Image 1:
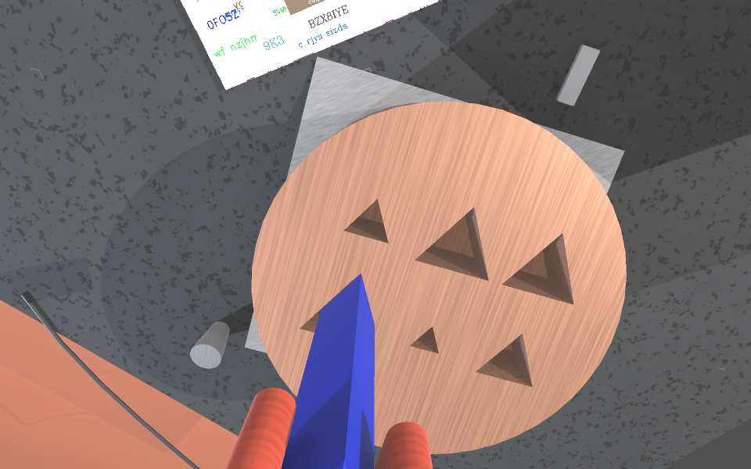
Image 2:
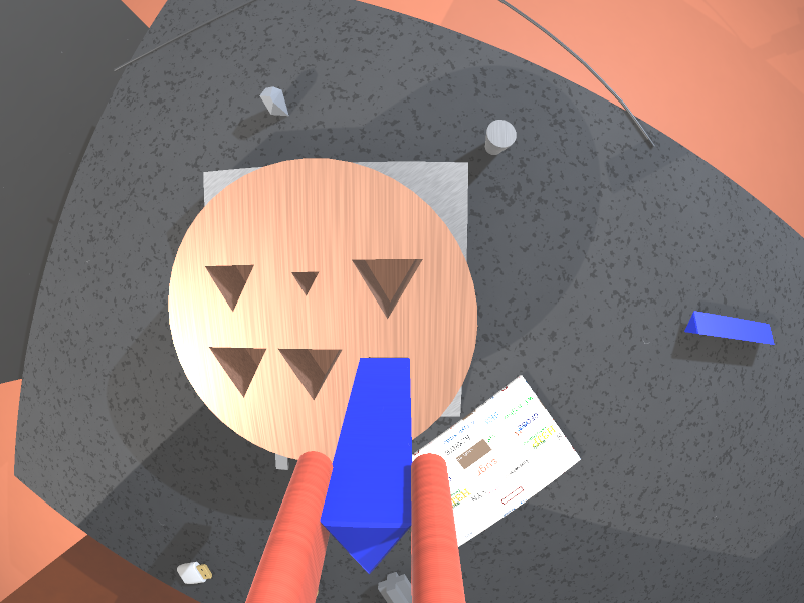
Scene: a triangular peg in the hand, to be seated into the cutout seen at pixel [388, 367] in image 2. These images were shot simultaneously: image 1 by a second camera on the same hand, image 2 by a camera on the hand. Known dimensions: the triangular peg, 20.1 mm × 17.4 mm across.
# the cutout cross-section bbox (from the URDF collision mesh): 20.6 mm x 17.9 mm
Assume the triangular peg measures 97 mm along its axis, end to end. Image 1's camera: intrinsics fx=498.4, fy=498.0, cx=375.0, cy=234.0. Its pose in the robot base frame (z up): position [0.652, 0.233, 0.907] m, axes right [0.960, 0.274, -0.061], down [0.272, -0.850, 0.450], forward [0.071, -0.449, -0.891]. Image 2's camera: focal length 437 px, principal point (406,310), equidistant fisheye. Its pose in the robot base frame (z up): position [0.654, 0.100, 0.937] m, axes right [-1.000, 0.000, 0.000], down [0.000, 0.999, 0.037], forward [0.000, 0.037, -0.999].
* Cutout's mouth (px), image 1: (369,224)
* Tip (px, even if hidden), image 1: (352,302)
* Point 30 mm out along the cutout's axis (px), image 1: (369,242)
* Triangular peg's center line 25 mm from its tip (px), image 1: (348,332)
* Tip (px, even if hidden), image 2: (385,370)
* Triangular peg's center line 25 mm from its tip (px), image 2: (382,397)
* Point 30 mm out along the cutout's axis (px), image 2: (385,392)
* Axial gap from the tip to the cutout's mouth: 47 mm
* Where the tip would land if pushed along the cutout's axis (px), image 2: (389,334)
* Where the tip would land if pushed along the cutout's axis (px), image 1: (356,261)
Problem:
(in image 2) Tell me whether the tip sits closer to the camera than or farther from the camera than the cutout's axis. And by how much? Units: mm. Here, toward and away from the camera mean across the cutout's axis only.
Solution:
18 mm closer
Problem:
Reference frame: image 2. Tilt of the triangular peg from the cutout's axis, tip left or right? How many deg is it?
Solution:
0 degrees
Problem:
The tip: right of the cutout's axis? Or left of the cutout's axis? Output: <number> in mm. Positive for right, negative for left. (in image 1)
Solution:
-4
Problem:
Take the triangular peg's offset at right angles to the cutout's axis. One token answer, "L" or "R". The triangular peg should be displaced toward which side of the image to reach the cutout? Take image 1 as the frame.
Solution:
R
